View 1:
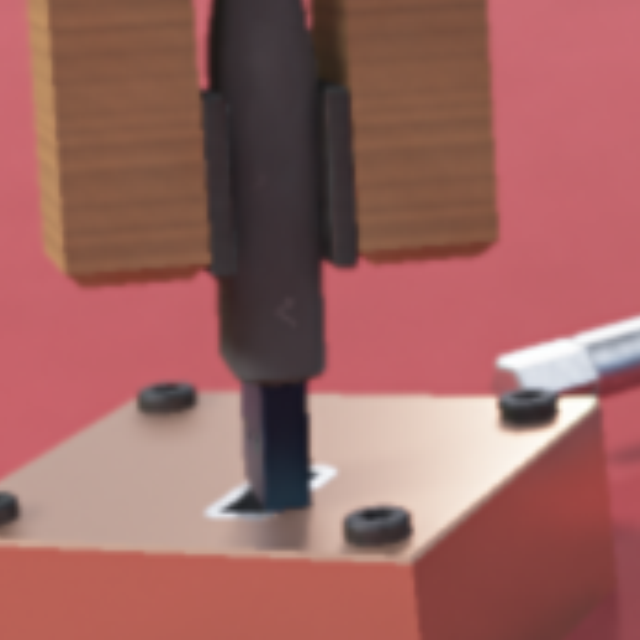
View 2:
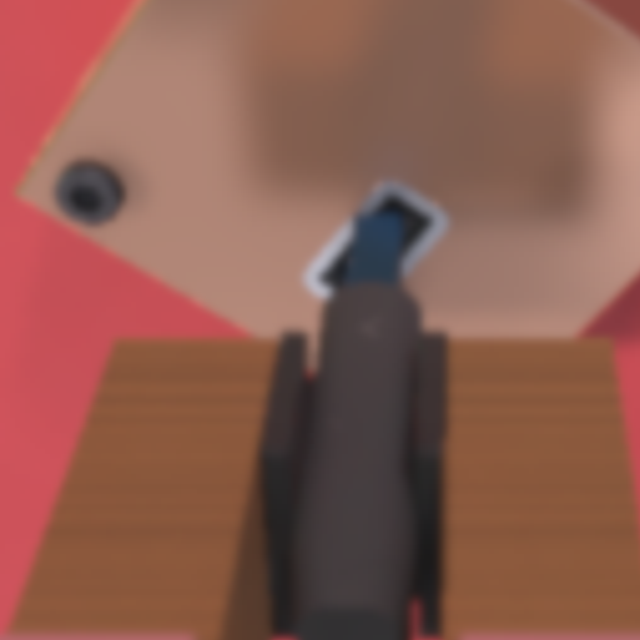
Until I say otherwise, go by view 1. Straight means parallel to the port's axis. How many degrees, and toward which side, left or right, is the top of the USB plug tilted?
3.8 degrees, right

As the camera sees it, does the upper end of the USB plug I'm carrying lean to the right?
Yes

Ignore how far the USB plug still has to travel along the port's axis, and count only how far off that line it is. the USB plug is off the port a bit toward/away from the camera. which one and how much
toward, 1 mm

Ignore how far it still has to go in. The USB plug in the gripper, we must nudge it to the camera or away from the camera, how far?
Away from the camera, 1 mm.

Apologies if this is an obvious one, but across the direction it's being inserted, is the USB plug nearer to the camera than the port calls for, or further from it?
nearer

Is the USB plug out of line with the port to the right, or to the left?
right

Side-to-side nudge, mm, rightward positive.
-1 mm
